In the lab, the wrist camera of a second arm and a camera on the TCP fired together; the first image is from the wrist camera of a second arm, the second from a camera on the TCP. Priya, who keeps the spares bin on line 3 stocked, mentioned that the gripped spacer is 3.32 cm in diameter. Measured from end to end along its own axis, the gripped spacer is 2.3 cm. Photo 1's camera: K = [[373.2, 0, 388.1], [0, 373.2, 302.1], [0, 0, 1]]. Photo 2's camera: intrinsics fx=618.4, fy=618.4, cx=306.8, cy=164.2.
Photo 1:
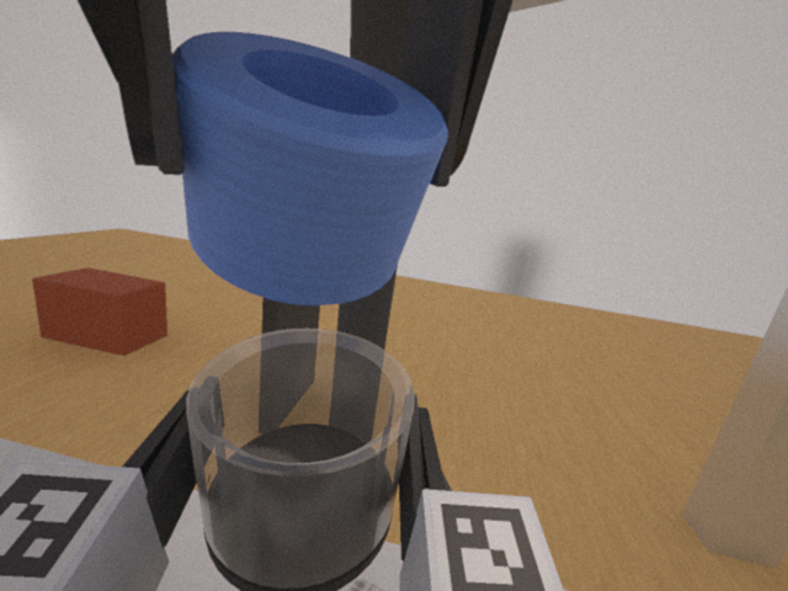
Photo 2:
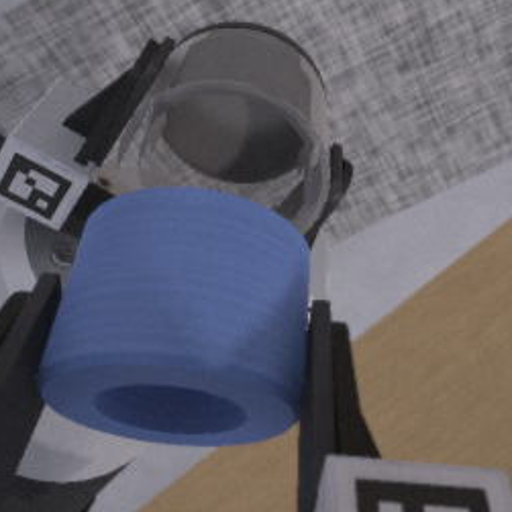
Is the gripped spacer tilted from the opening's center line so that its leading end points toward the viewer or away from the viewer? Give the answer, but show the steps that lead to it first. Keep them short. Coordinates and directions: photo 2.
If it were straight, the gripped spacer would be seen about 40° from end-on
It's seen about 60° from end-on
Its tail end leans 60 - 40 = 20° away from the viewer, so its leading end points toward the viewer
So: toward
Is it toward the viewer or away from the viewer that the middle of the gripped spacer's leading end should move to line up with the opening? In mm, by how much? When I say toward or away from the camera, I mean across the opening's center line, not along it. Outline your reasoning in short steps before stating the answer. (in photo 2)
Photo 2: leading end at (199, 253), opening at (223, 179)
Photo 1: leading end at (301, 231), opening at (308, 382)
Let g be the gap along the axis, d the offset away from photo 2's camera, and s the offset to the right in photo 2
s ≈ -1.1 mm
In photo 2 it looks 11.6 mm out along the axis: 0.55 g + 0.84 d + 0.01 s = 11.6
In photo 1 it looks 24.2 mm out along the axis: 0.78 g - 0.61 d + 0.12 s = 24.2
Solving: g = 27.8 mm, d = -4.4 mm
So: away, 4.4 mm
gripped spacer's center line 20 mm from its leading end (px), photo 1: (321, 104)
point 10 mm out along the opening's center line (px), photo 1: (309, 336)
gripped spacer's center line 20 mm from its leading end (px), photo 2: (175, 388)
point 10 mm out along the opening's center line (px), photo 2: (217, 209)
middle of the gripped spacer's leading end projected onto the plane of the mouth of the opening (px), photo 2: (222, 159)
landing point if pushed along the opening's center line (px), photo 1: (298, 369)
